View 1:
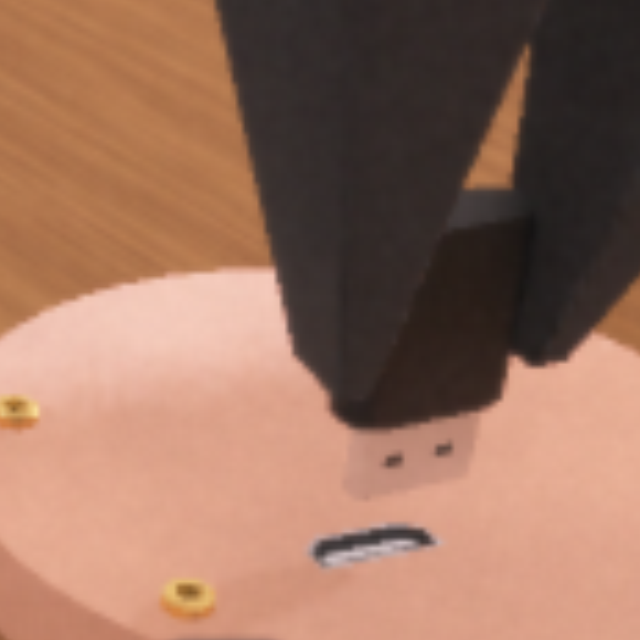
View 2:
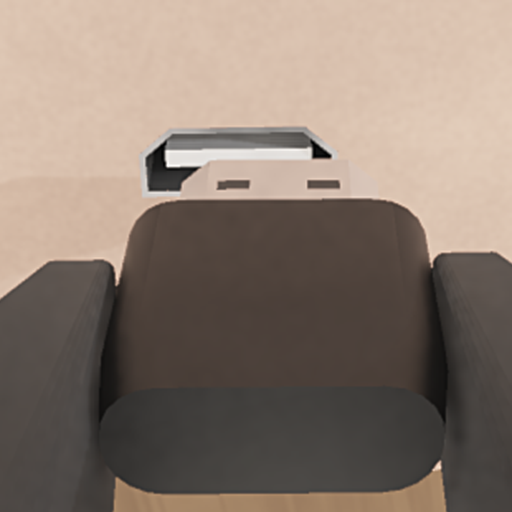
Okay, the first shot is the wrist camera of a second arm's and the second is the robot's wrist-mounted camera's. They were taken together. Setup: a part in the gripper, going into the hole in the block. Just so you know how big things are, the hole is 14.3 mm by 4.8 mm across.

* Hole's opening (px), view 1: (369, 544)
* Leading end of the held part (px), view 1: (400, 480)
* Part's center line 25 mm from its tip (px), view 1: (442, 259)
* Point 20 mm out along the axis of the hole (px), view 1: (404, 372)
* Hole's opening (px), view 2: (238, 161)
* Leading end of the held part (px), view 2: (280, 186)
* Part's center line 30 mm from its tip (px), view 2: (272, 441)
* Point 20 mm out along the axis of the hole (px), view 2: (235, 293)
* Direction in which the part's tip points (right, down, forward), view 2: [-0.02, -0.57, 0.82]
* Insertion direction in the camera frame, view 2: [-0.05, -0.55, 0.83]
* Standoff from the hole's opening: 0.66 cm
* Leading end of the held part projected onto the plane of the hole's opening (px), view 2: (278, 149)
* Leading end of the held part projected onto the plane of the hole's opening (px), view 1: (388, 534)
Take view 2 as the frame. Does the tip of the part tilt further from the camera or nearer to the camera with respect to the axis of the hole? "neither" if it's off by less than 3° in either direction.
neither
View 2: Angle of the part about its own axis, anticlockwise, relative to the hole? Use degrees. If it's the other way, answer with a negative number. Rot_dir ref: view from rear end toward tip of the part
0
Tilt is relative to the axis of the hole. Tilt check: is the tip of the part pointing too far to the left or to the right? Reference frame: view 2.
right
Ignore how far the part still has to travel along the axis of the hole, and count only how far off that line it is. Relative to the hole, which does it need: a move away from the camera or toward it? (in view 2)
away
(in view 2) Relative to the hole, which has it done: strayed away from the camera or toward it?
toward
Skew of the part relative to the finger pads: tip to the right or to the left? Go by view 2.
Right
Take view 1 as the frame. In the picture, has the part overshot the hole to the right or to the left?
It has overshot to the right.
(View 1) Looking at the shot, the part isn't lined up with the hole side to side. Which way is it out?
Right
